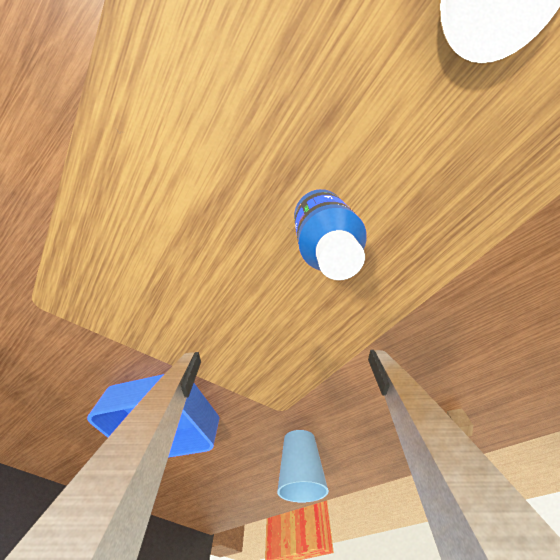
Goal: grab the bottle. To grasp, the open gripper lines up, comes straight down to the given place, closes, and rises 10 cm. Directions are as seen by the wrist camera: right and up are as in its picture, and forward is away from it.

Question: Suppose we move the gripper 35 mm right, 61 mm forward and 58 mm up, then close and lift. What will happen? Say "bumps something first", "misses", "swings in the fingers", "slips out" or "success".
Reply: success

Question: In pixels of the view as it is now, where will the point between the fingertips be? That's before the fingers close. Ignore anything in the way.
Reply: (332, 246)

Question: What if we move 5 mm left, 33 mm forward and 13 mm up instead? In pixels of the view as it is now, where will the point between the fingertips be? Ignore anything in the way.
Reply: (275, 315)

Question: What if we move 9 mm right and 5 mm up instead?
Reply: (304, 345)

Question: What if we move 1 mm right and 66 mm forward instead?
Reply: (283, 326)

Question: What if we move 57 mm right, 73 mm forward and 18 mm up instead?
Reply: (358, 301)

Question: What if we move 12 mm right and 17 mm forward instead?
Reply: (307, 345)

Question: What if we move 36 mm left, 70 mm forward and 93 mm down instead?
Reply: (233, 450)

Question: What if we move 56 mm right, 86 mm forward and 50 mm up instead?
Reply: (351, 260)

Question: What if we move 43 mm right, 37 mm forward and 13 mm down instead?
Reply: (353, 358)
